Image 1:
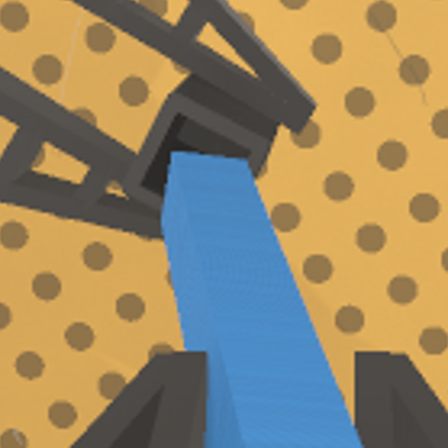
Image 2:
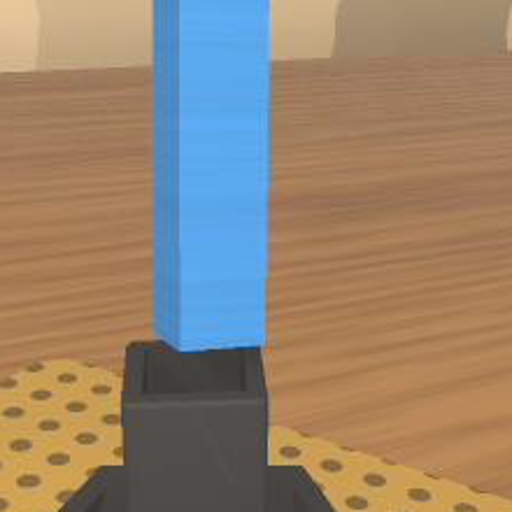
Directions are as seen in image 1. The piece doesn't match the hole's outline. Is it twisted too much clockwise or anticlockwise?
anticlockwise
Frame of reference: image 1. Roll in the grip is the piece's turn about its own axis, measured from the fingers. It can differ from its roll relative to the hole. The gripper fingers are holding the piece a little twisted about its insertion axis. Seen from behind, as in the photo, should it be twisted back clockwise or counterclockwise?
Counterclockwise
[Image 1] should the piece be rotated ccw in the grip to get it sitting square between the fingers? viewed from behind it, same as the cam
yes
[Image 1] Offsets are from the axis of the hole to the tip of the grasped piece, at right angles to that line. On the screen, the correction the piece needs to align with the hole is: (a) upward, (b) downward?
(a) upward
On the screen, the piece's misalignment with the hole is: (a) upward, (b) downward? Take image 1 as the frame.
(b) downward
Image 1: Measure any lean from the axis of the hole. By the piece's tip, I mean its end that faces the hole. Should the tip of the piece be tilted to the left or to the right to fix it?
The tip should be tilted to the right.
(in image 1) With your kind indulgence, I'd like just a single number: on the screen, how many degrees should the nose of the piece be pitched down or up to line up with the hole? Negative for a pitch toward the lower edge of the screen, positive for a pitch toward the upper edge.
-7.3°
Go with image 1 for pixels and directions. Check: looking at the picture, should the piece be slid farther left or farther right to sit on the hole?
Farther left
